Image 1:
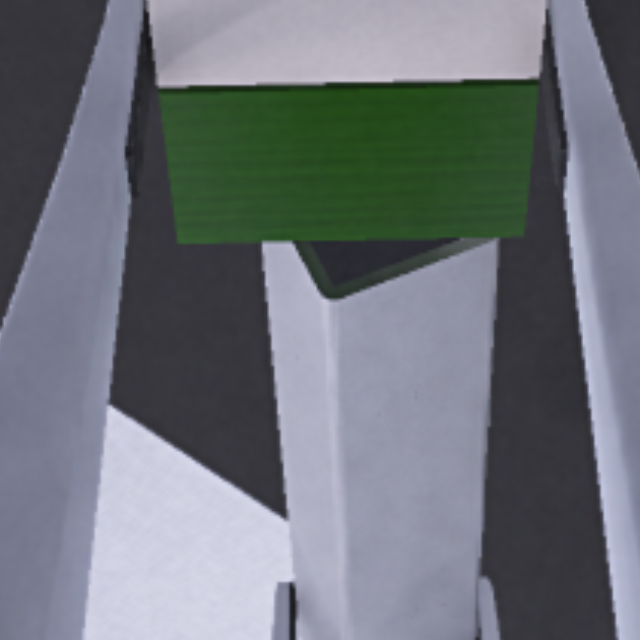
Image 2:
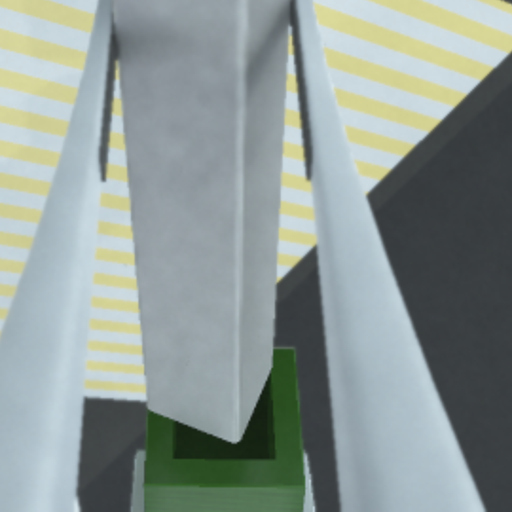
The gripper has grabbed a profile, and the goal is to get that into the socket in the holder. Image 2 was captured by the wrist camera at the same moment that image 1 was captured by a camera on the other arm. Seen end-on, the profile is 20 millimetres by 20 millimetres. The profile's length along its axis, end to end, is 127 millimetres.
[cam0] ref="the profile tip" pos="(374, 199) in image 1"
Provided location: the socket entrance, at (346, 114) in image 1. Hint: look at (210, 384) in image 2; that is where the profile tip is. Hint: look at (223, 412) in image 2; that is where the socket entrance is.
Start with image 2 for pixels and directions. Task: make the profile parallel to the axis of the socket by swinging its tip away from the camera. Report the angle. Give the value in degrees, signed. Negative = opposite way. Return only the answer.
0

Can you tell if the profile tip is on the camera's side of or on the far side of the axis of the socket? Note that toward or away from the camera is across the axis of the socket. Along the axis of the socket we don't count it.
camera's side

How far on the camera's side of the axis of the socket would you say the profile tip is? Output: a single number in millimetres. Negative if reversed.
1.2

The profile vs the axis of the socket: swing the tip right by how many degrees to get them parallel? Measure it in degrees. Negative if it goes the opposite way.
-1

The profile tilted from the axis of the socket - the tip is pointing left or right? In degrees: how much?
1° right

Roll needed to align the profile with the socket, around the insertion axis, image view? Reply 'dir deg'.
ccw 23

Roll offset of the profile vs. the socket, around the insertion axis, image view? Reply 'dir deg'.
cw 23

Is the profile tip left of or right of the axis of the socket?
left

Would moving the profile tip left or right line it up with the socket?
right

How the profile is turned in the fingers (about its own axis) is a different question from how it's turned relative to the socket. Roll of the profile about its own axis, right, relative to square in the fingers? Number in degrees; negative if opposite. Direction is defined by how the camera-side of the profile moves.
-23
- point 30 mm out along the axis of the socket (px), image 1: (349, 293)
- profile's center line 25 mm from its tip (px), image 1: (377, 338)
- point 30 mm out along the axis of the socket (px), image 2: (225, 328)
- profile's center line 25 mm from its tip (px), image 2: (209, 310)
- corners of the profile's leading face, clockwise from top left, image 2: (184, 329), (274, 361), (238, 445), (144, 408)
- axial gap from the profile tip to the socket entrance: 12.2 mm
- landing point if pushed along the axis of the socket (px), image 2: (210, 417)
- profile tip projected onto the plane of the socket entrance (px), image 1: (374, 121)

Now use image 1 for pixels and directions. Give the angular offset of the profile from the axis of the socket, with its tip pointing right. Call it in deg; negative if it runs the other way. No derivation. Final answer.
-1
